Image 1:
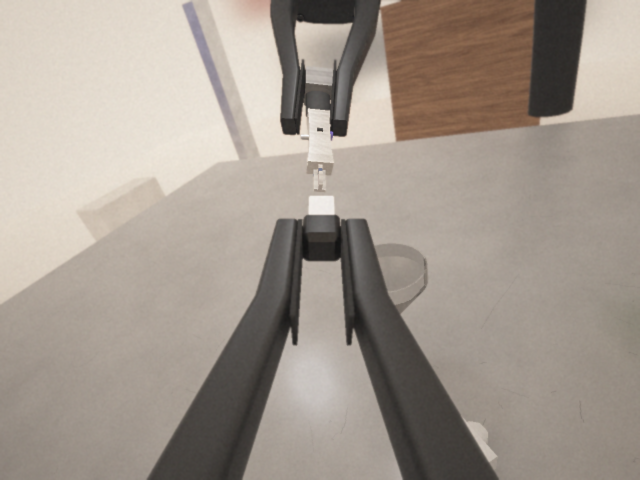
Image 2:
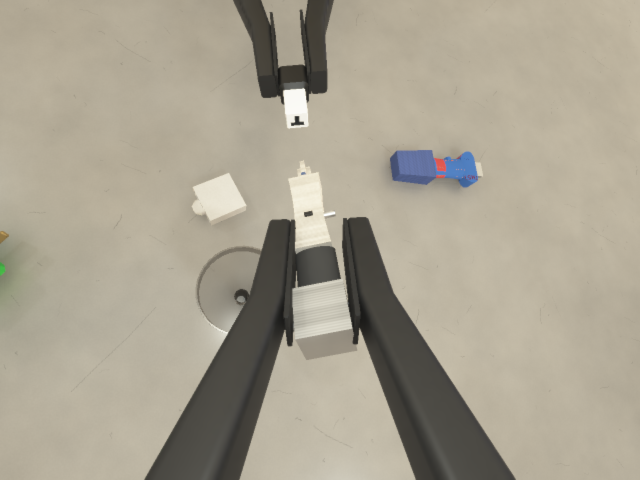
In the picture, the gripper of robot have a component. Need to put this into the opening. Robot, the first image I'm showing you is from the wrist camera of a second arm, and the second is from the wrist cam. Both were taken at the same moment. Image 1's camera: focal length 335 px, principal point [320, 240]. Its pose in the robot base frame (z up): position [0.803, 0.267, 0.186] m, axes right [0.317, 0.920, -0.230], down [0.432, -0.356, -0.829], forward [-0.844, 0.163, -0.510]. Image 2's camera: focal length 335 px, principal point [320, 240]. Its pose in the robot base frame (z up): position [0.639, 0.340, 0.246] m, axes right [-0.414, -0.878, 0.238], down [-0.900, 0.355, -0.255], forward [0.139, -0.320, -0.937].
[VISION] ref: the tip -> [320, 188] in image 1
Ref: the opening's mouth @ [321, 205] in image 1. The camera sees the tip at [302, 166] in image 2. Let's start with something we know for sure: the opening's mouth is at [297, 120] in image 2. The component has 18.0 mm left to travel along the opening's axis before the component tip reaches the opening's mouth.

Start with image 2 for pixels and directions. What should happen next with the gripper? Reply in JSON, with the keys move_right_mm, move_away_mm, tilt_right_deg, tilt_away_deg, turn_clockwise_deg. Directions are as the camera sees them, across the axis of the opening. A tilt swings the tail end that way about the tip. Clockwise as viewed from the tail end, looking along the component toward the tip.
{"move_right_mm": -0.4, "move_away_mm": -3.6, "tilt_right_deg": -1, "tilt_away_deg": 20, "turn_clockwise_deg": 7}
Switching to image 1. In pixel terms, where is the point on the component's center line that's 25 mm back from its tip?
[319, 142]
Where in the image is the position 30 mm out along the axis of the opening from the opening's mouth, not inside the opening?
[321, 165]
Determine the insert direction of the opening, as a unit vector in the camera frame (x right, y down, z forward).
[0.00, 0.63, -0.77]
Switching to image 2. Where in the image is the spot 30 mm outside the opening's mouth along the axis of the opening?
[304, 189]
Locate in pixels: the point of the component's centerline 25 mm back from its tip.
[309, 212]
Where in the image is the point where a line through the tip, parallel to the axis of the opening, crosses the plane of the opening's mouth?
[298, 127]
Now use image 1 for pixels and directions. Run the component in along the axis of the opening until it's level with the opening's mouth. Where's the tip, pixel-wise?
[320, 214]
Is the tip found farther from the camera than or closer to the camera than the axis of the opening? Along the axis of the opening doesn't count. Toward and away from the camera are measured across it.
farther
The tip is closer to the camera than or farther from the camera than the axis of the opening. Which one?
farther
